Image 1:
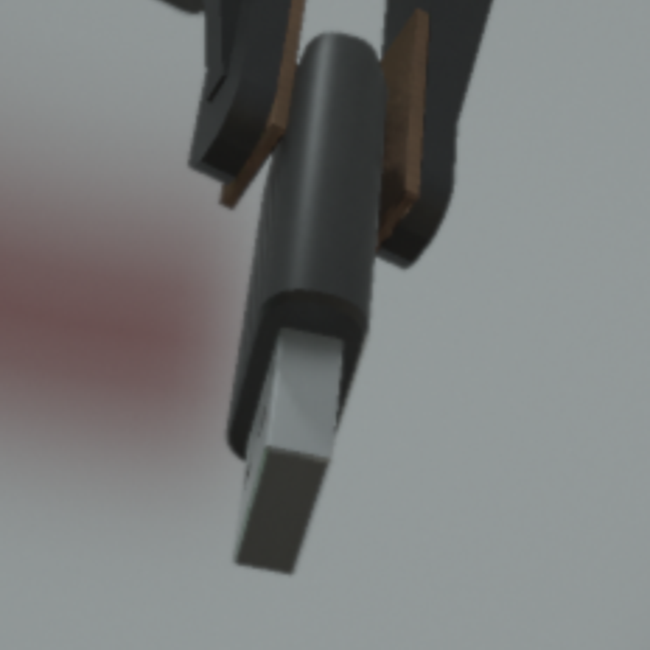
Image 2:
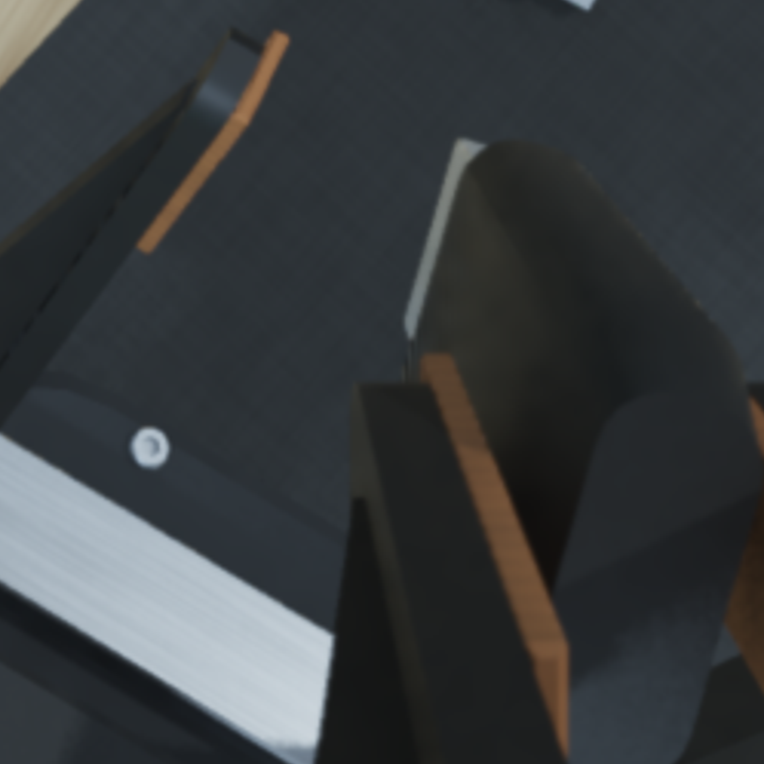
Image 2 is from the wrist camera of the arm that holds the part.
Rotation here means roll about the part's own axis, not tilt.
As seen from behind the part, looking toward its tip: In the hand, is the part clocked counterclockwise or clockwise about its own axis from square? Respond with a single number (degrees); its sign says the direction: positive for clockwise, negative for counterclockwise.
16
